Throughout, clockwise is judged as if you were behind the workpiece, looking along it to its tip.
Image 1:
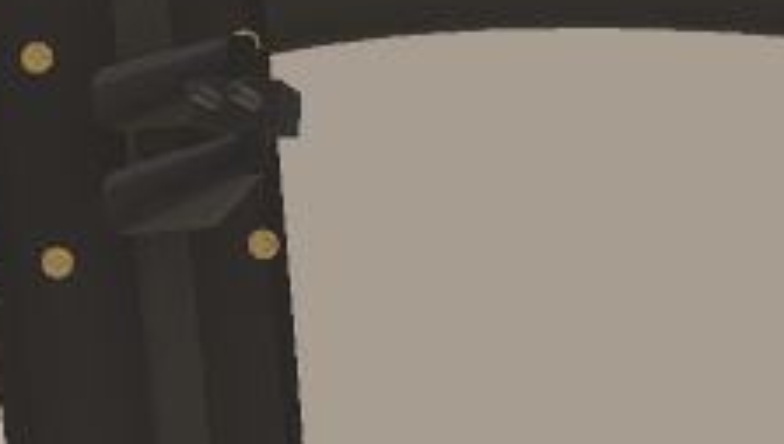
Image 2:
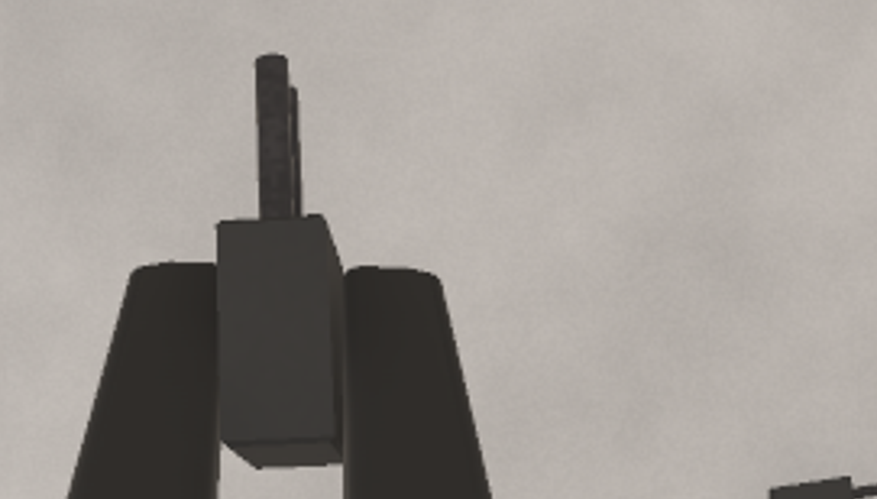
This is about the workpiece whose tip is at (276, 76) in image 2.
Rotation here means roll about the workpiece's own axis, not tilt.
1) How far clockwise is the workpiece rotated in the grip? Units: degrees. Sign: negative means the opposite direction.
-7.4
